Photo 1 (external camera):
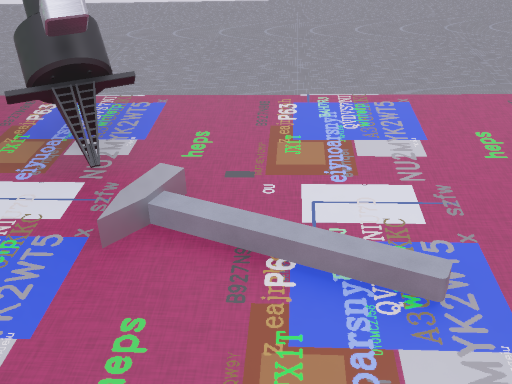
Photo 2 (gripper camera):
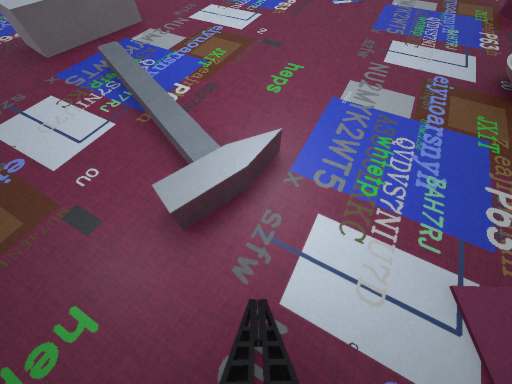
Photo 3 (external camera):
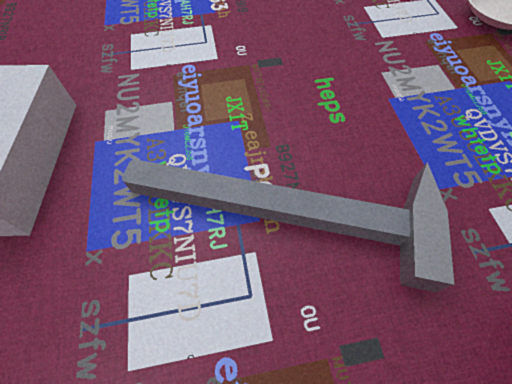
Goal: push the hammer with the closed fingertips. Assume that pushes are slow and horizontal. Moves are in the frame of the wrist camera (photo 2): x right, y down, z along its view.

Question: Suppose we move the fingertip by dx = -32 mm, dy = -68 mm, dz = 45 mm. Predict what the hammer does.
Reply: It slides along with almost no turn.
